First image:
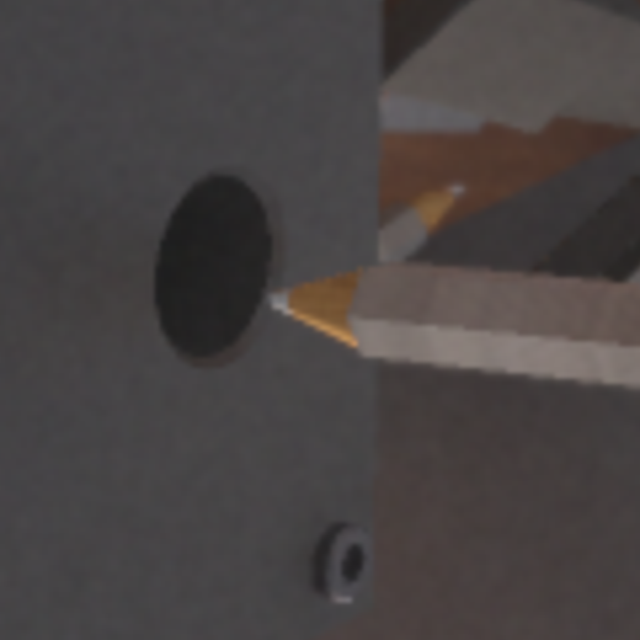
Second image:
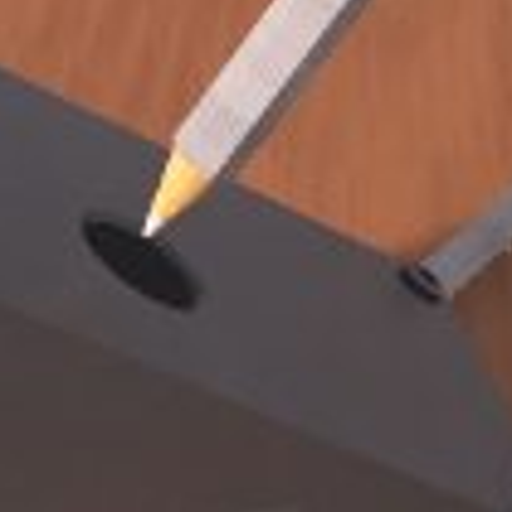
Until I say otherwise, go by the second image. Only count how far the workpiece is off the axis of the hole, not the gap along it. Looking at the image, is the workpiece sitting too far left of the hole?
Yes
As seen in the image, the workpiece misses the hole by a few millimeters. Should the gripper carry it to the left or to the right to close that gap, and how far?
To the right, 1.3 mm
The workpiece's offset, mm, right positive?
-1.3 mm
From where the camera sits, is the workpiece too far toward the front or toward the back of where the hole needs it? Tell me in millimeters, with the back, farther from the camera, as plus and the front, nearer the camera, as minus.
-2.7 mm
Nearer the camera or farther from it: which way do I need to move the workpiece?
Farther from it.
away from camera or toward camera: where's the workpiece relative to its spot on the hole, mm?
toward camera, 2.7 mm
